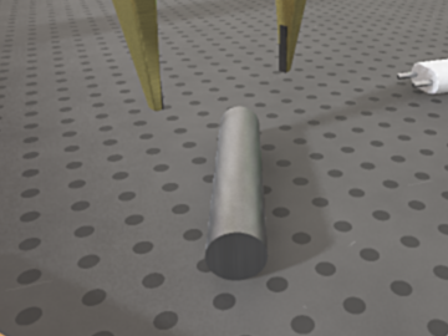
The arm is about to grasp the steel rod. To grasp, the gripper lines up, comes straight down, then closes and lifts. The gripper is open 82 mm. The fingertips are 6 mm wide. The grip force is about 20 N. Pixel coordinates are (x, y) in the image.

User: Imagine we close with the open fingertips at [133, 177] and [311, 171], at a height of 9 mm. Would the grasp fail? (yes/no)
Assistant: no
